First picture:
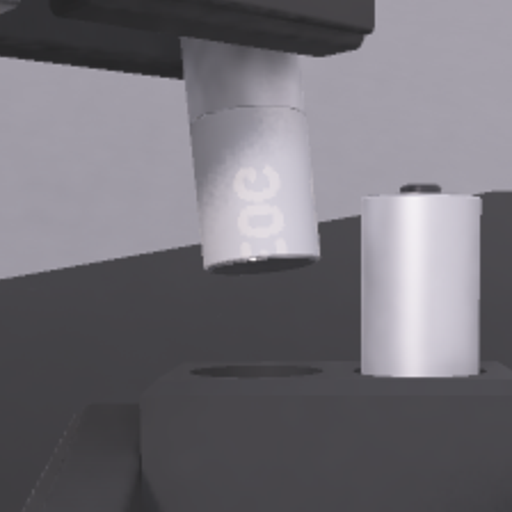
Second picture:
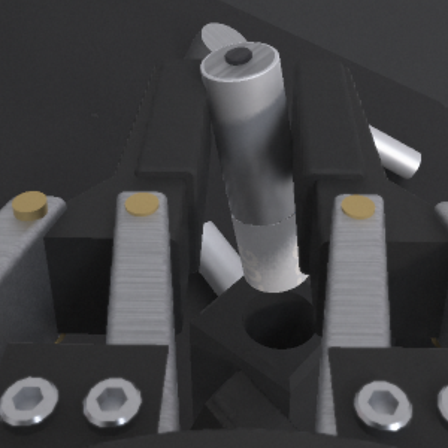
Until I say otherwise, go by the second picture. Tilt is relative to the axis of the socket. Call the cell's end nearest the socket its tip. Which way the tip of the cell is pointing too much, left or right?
It points too much to the right.

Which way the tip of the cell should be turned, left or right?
It should be turned to the left.

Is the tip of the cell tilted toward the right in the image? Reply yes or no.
yes

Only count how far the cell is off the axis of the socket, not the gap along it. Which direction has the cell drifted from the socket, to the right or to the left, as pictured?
It has drifted to the left.

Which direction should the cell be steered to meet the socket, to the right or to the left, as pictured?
It should be steered to the right.

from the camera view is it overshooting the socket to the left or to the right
to the left

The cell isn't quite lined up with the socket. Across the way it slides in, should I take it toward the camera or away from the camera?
toward

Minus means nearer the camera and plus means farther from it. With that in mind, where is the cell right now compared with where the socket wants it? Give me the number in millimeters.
+2 mm
